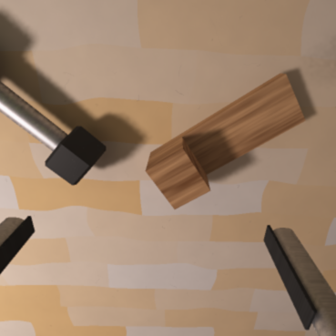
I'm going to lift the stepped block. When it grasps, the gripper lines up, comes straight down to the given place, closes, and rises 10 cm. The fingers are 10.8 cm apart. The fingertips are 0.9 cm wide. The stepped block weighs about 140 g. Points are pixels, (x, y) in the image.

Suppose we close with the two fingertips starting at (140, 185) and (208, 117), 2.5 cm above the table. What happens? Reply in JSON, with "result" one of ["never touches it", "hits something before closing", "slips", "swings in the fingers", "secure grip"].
{"result": "secure grip"}
